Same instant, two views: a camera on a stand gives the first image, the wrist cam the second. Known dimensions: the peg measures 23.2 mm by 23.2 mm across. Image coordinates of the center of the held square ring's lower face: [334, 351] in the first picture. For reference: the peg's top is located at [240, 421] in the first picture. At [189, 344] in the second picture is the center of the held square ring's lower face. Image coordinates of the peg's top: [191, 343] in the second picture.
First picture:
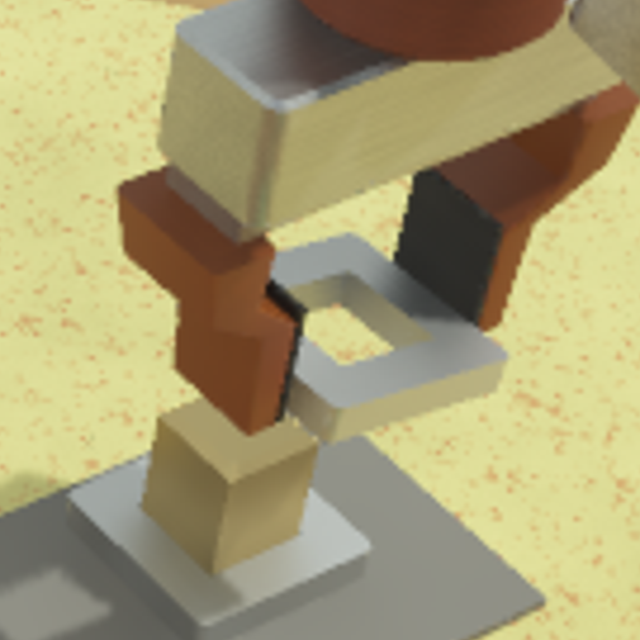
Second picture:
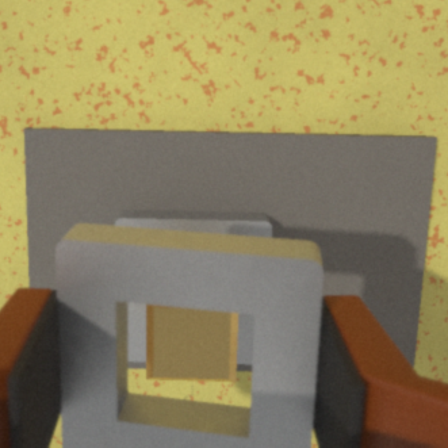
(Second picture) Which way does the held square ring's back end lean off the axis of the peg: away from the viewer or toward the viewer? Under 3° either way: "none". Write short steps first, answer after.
Leading end at [189, 344]
10 mm back along its center line: [181, 377]
If it were straight, that would be at [189, 375]
The difference has a component of 1.7 px away from the viewer
At about 5.24 px/mm, that's 1.7 / 5.24 = 0.3 mm
Its back end leans asin(0.3 / 10) = 2° that way, so its leading end points toward the viewer
=> none
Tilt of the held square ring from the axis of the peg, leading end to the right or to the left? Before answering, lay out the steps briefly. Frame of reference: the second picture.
Leading end at [189, 344]
10 mm back along its center line: [181, 377]
If it were straight, that would be at [189, 375]
The difference has a component of 8.5 px to the left
At about 5.79 px/mm, that's 8.5 / 5.79 = 1.5 mm
Its back end leans asin(1.5 / 10) = 9° that way, so its leading end points to the right
=> Right
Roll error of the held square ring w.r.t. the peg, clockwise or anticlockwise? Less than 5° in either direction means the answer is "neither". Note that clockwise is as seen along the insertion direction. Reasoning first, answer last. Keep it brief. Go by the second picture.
Across its leading end, its midline runs from [74, 331] to [313, 357]
Matched to the peg, that would run from [74, 331] to [313, 357]
So it's rolled about 0°
=> neither
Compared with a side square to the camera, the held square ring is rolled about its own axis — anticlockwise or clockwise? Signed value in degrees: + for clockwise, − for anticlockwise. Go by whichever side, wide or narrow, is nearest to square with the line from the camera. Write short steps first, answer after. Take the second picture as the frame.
Across its leading end, its midline runs from [74, 331] to [313, 357]
Square to the camera, that would run from [76, 309] to [308, 380]
So it's rolled about 12° anticlockwise
=> -12
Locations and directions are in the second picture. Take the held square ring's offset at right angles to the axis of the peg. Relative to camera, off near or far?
Near
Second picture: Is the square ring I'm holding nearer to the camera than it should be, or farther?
It's nearer than it should be.
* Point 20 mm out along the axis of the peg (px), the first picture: [256, 345]
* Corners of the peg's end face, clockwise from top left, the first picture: [173, 409], [246, 378], [307, 432], [233, 465]
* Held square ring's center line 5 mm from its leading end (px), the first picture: [341, 330]
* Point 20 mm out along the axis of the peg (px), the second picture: [191, 394]
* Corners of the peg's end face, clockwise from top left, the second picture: [153, 307], [231, 309], [228, 379], [153, 377]
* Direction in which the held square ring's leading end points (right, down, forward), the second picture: [0.16, -0.21, 0.96]
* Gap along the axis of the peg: 32.8 mm
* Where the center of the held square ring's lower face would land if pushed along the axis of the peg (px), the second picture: [190, 270]
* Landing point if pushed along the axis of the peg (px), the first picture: [305, 477]
